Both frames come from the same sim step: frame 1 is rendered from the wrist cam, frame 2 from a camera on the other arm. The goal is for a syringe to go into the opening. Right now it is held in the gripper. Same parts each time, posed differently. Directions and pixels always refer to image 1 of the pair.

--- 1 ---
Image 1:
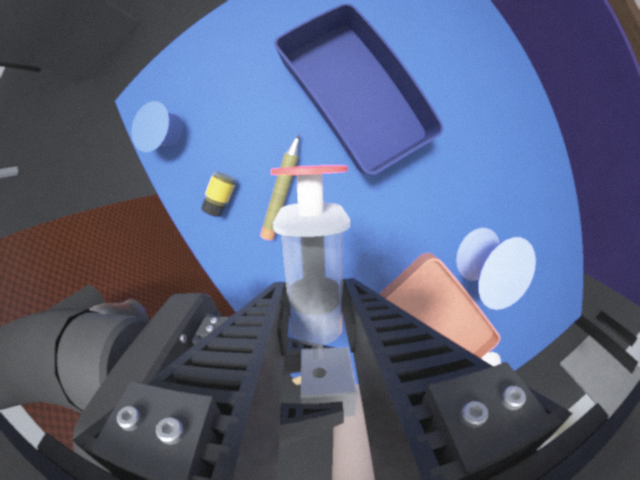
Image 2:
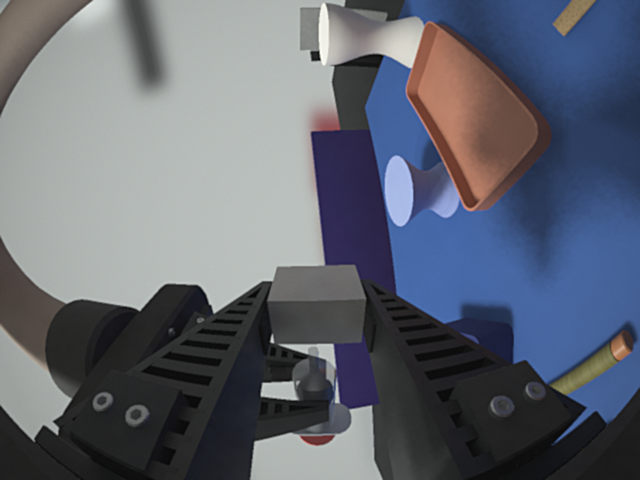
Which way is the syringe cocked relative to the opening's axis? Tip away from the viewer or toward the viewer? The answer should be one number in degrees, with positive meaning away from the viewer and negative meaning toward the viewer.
0

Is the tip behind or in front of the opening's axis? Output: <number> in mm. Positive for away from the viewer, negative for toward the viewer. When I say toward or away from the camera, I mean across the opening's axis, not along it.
0.0

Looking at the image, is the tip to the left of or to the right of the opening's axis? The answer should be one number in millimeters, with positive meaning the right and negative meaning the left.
0.0
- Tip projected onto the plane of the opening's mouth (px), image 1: (319, 372)

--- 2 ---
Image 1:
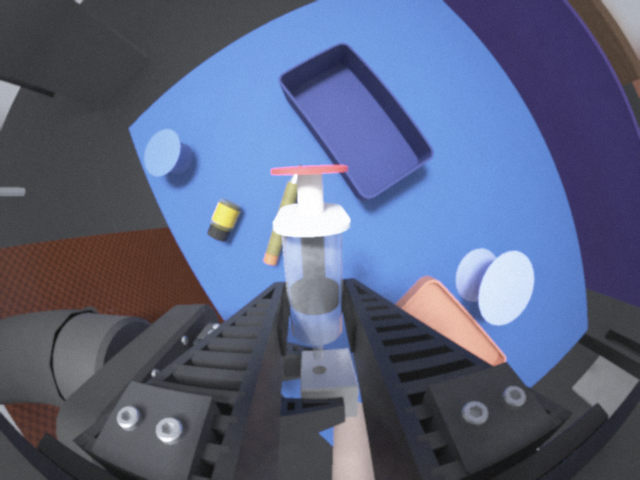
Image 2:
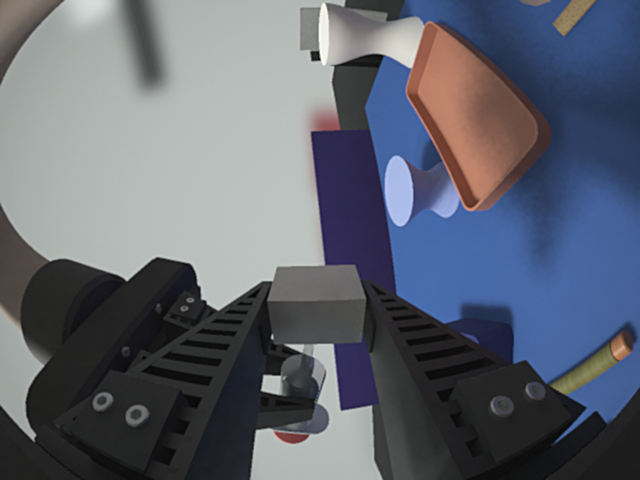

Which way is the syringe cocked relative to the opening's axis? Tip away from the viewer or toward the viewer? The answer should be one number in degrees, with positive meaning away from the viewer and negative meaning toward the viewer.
10

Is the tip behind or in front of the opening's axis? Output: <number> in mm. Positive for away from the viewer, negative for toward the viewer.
-1.6

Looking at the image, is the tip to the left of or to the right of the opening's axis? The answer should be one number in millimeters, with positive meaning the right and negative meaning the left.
-0.1
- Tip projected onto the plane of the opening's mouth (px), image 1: (319, 372)
